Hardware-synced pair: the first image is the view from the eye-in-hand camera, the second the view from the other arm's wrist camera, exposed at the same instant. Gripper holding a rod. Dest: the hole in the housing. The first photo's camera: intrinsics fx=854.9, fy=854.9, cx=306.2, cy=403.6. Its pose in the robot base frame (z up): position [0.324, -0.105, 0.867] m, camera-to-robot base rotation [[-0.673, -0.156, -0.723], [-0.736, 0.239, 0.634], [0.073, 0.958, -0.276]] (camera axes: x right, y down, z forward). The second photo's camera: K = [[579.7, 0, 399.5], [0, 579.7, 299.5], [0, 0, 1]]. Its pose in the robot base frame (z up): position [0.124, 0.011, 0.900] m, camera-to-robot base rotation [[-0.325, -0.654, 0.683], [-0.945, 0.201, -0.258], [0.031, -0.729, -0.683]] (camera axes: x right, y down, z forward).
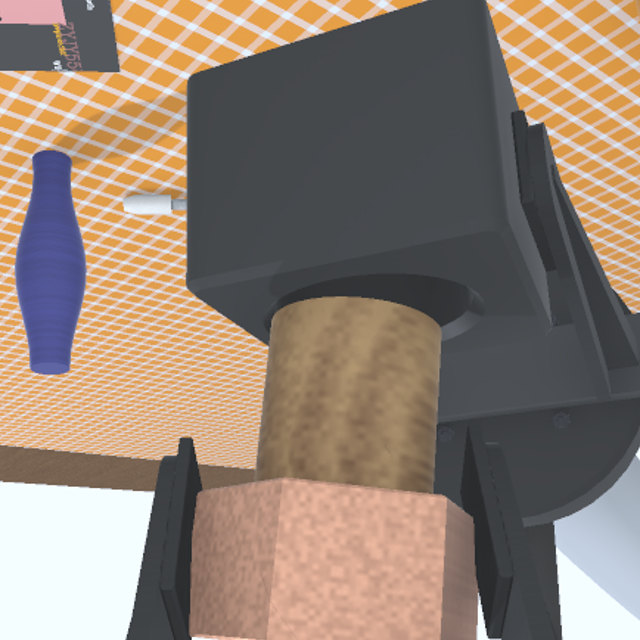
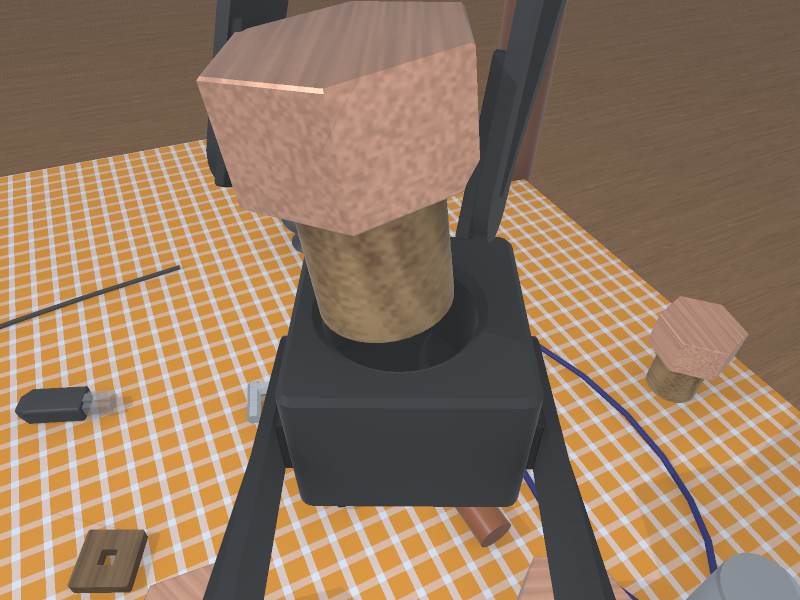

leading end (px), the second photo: (386, 295)
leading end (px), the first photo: (356, 330)
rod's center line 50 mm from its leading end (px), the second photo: (344, 61)
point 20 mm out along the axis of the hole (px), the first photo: (379, 429)

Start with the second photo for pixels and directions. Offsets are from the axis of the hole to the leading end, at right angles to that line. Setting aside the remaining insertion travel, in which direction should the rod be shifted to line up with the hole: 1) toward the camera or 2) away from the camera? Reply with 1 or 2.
1

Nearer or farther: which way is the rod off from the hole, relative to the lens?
Farther

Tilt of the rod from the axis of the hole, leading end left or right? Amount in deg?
right, 6°

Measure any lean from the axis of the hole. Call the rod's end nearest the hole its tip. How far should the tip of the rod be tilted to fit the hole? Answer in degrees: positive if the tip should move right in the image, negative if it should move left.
-6°
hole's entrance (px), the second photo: (399, 305)
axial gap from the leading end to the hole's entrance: 2.0 mm
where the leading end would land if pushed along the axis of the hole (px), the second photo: (386, 302)

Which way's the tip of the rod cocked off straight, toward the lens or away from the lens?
Toward
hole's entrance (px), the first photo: (373, 318)
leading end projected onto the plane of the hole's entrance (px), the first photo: (355, 319)
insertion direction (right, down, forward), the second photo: [0.01, 0.73, 0.68]
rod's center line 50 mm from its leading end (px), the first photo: (332, 624)
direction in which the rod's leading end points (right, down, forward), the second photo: [0.12, 0.76, 0.63]
